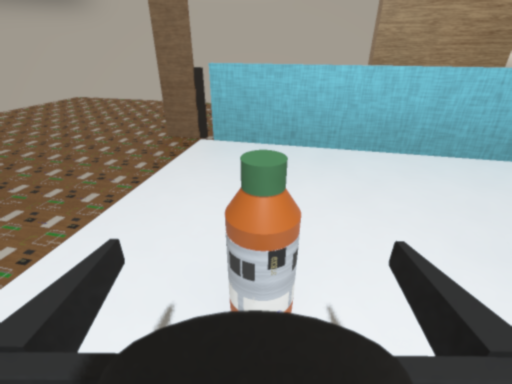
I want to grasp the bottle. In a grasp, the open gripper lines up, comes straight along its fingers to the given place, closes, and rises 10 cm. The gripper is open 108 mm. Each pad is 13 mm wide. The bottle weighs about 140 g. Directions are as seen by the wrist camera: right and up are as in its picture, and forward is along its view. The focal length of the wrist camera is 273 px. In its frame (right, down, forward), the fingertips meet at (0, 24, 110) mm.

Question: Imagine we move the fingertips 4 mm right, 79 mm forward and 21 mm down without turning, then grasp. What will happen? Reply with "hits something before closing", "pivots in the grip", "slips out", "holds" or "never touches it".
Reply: holds

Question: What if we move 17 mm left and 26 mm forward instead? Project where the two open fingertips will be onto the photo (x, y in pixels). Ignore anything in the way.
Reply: (114, 238) and (331, 240)

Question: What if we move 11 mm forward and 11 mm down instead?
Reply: (134, 269) and (379, 271)

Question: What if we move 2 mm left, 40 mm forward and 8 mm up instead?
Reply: (154, 220) and (351, 221)
